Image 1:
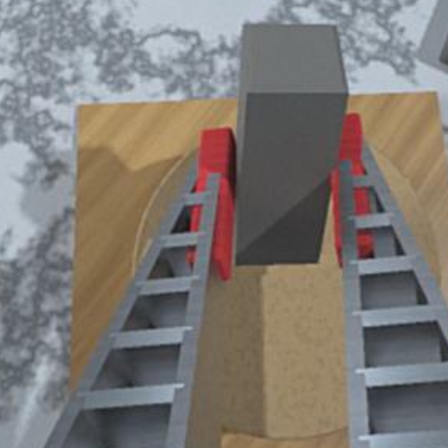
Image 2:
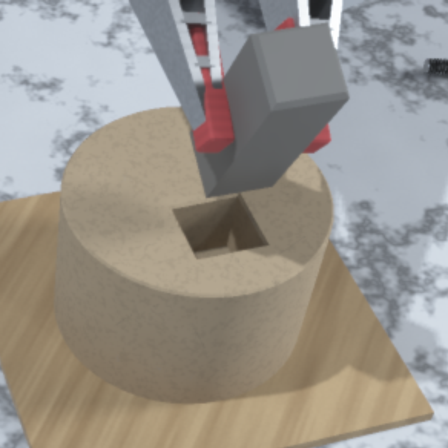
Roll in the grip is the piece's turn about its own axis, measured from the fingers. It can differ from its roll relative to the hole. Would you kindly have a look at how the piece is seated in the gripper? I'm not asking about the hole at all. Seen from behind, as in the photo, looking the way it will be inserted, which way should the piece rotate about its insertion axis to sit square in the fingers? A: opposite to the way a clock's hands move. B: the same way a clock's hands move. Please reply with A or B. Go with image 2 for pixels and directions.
B
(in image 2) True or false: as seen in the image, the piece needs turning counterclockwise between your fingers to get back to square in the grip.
False
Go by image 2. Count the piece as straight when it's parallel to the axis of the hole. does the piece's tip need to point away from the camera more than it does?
no
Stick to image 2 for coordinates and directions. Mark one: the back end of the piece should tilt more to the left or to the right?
left
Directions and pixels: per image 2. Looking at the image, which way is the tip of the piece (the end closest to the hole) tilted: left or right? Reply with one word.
left
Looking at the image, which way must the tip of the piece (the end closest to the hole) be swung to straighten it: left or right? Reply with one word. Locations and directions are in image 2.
right
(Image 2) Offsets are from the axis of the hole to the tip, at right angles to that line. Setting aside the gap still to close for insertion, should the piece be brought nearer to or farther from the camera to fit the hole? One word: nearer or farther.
nearer
